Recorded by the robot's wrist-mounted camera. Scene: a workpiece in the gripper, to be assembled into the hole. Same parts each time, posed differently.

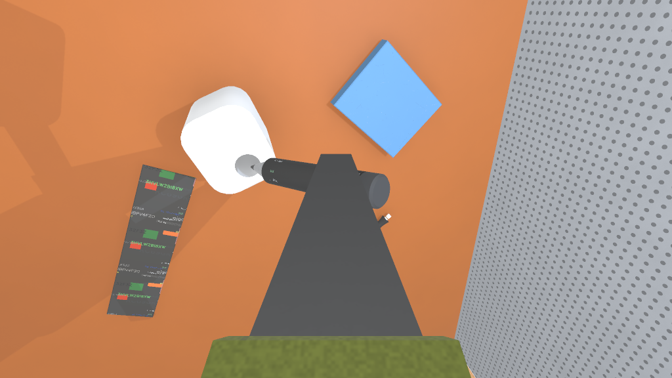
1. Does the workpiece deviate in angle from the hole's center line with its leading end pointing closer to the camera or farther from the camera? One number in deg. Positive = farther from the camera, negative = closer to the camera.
13
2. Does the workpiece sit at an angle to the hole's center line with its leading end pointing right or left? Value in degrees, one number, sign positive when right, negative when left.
-32
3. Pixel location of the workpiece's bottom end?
(251, 166)
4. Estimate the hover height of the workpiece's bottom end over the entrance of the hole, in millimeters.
2 mm

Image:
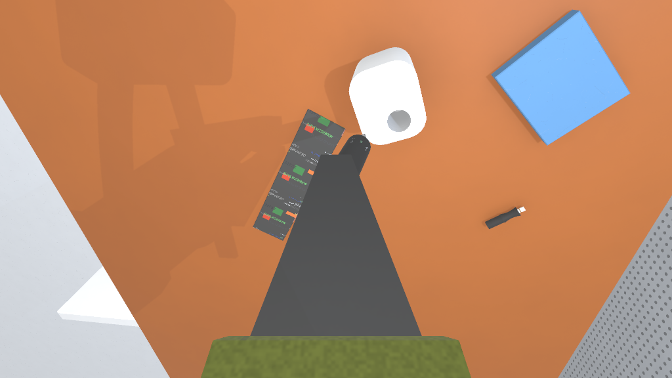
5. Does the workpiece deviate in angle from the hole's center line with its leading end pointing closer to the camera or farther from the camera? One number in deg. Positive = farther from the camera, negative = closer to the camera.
3
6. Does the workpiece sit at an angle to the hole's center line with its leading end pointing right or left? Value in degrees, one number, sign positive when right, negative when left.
7
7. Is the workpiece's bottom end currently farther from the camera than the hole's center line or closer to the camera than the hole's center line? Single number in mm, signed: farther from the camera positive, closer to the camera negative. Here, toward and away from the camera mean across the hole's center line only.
5
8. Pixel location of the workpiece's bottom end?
(364, 135)
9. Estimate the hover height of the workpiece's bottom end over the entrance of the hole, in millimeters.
10 mm

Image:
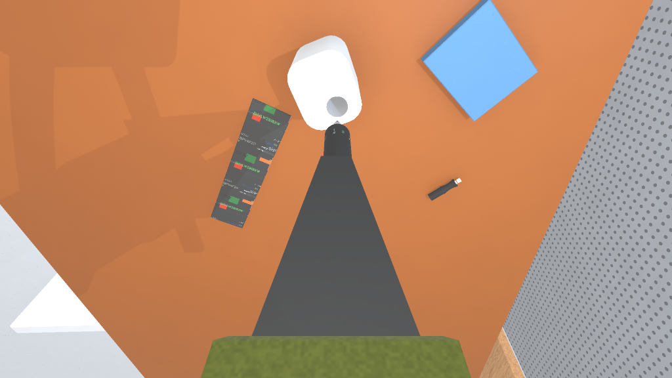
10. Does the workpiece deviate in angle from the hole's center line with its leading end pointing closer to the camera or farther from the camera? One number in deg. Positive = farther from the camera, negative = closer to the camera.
0
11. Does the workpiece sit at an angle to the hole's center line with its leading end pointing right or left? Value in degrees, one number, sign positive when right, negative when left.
0
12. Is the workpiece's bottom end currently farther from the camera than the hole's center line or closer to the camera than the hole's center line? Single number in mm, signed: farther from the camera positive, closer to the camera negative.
0
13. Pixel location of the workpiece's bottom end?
(337, 121)
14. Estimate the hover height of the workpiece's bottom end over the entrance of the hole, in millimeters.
23 mm
